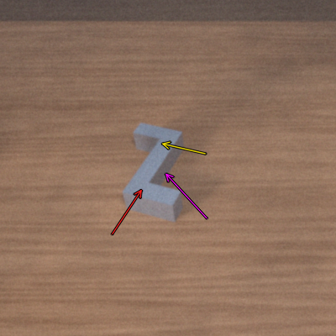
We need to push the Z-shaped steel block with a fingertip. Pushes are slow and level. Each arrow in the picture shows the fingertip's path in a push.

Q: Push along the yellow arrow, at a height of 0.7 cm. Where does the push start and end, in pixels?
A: From (205, 153) to (162, 143)

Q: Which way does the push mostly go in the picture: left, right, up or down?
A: left

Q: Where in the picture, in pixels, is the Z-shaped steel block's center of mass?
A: (156, 167)

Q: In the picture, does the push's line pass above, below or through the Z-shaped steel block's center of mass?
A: Above it

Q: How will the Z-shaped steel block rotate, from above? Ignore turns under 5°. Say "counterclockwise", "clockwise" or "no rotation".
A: counterclockwise
